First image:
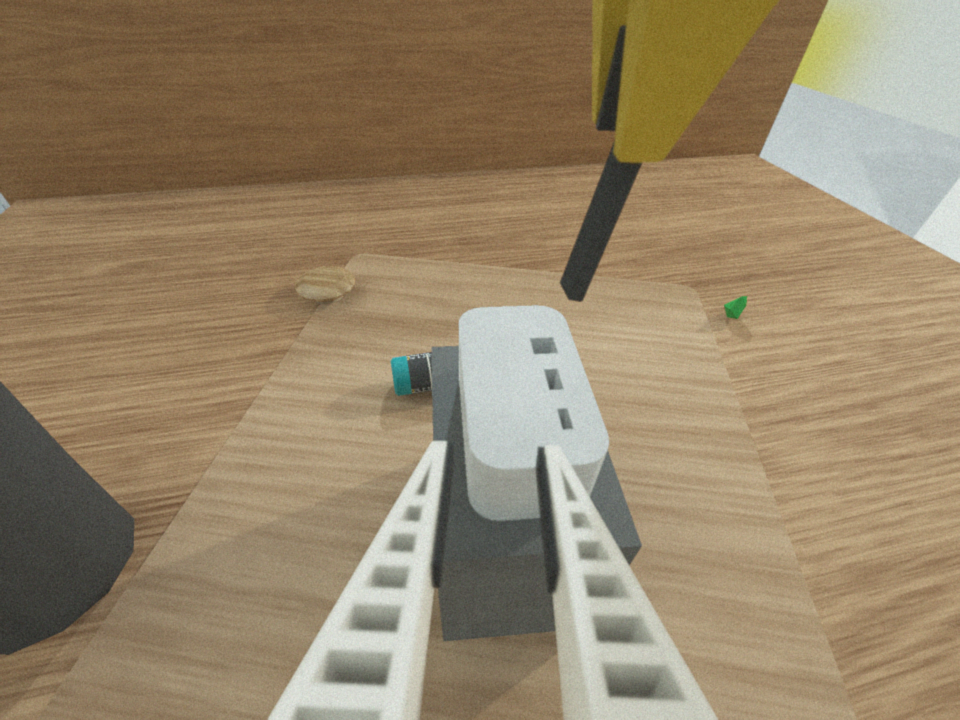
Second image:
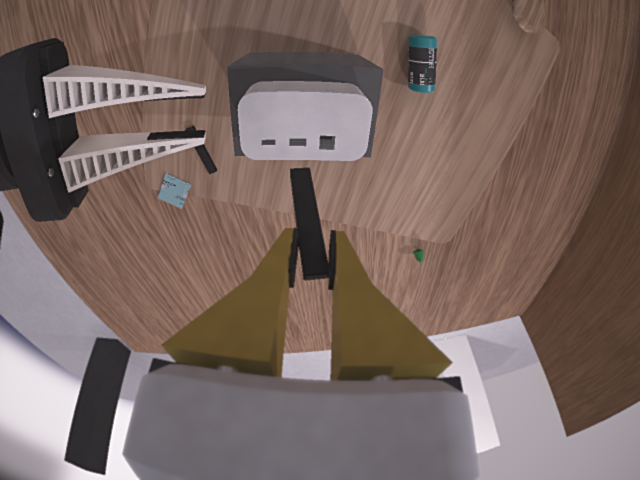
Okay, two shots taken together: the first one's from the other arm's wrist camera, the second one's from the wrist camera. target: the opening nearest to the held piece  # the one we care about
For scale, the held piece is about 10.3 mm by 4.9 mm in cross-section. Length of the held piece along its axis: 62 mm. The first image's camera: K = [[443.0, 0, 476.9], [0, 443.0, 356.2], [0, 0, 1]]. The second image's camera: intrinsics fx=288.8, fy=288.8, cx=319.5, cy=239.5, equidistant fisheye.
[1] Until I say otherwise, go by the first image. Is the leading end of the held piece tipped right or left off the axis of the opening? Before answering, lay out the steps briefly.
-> Leading end at (570, 293)
30 mm back along its center line: (608, 198)
If it were straight, that would be at (588, 201)
The difference has a component of 19.5 px right
At about 3.78 px/mm, that's 19.5 / 3.78 = 5.2 mm
Its rear end leans asin(5.2 / 30) = 10° that way, so its leading end points left
So: Left

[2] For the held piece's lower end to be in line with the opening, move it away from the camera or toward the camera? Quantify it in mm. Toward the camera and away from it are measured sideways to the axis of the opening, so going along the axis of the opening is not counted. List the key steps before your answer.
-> The first image: leading end at (570, 293), opening at (553, 379)
The second image: leading end at (299, 170), opening at (297, 142)
Let g be the gap along the axis, d the offset away from the first image's camera, and s the offset to the right in the first image
s ≈ -0.3 mm
In the first image it looks 27.2 mm out along the axis: 0.71 g + 0.71 d = 27.2
In the second image it looks 1.3 mm across the axis (right is positive): 0.94 d - 0.34 s = 1.3
Solving: g = 37.0 mm, d = 1.3 mm
So: Toward, 1.3 mm

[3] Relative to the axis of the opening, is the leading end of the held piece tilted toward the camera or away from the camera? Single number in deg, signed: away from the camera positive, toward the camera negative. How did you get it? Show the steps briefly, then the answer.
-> If it were straight, the held piece would be seen about 56° from end-on
It's seen about 66° from end-on
Its rear end leans 66 - 56 = 10° away from the camera, so its leading end points toward the camera
So: -10

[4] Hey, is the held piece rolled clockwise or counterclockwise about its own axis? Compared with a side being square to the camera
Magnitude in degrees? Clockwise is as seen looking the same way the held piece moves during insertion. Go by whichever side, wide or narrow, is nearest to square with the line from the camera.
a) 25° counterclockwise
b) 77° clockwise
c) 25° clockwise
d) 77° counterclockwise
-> a
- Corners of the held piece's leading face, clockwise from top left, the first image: (561, 286), (571, 287), (579, 301), (568, 300)
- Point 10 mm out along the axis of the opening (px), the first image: (557, 359)
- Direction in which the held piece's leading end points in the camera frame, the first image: [-0.23, 0.79, 0.57]
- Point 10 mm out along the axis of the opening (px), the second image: (297, 148)
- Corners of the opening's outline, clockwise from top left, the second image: (289, 138), (306, 138), (306, 146), (289, 146)
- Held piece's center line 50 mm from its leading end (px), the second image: (312, 251)
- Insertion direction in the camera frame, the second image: [-0.06, -0.68, 0.73]
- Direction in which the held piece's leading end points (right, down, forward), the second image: [-0.15, -0.82, 0.56]
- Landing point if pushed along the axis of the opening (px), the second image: (299, 142)
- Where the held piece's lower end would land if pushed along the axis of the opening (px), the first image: (553, 376)

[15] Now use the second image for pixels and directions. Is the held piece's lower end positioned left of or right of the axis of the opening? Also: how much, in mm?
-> Right, 1.3 mm

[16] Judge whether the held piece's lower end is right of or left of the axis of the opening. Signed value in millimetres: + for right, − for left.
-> 1.3
